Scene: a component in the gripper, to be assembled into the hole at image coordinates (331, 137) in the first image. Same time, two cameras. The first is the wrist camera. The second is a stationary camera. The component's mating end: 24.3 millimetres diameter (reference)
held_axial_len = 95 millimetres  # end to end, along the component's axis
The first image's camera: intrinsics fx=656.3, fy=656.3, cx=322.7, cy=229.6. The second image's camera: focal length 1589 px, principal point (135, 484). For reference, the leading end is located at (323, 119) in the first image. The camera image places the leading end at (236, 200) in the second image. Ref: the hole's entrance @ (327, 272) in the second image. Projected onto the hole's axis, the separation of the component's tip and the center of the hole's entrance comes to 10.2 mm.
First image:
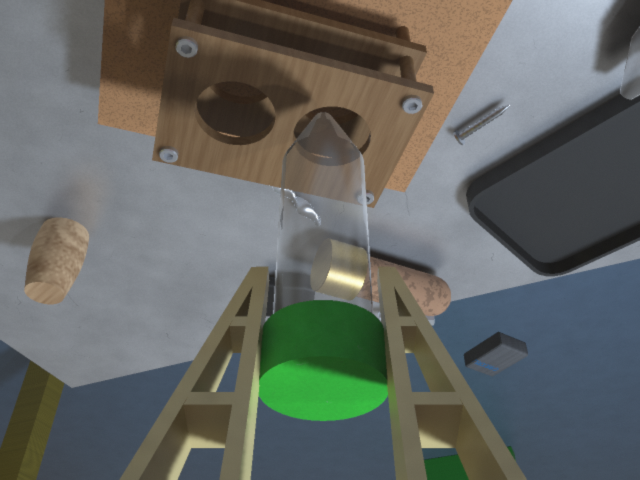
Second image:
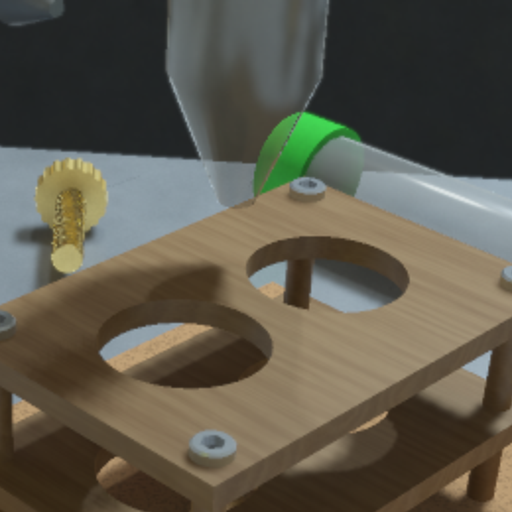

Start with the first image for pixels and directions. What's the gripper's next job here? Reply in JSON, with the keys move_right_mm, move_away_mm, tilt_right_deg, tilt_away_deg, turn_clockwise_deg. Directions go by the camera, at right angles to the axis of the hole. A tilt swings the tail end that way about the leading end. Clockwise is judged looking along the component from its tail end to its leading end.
{"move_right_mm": 2.9, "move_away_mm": 16.0, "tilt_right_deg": 0, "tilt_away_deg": 1, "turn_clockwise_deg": 0}

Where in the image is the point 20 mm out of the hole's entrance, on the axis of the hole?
(332, 177)

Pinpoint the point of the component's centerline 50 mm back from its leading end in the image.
(323, 237)

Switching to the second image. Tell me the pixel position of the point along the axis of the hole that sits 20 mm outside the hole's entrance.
(339, 159)

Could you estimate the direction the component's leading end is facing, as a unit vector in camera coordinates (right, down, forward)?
[-0.02, 0.82, 0.57]

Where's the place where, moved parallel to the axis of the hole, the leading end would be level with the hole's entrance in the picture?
(232, 256)

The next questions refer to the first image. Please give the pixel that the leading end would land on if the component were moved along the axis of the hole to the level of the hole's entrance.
(323, 100)
